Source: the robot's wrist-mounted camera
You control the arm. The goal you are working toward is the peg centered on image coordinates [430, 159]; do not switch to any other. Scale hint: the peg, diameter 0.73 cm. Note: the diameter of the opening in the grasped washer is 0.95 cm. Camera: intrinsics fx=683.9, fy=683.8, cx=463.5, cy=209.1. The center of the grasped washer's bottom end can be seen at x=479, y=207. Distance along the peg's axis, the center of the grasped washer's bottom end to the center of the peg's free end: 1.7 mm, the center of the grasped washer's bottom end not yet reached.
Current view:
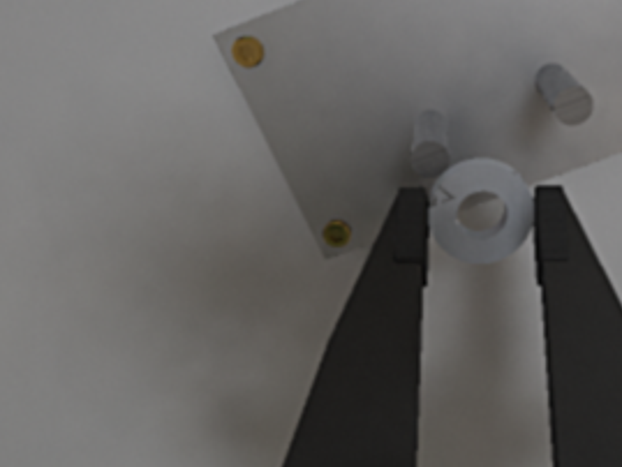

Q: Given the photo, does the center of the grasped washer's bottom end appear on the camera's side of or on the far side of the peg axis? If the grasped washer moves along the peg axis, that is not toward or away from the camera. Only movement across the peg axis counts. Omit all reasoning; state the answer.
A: far side
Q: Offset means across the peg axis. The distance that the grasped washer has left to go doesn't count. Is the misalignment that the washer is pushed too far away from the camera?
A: Yes
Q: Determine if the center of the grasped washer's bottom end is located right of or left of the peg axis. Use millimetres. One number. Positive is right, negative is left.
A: 8.4
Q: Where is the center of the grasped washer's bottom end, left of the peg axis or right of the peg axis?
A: right
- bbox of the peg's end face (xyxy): [410, 140, 449, 178]
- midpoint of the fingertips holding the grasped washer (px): x=480, y=201
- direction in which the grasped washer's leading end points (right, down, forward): [-0.10, -0.36, 0.93]
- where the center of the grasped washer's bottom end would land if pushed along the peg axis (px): x=478, y=204
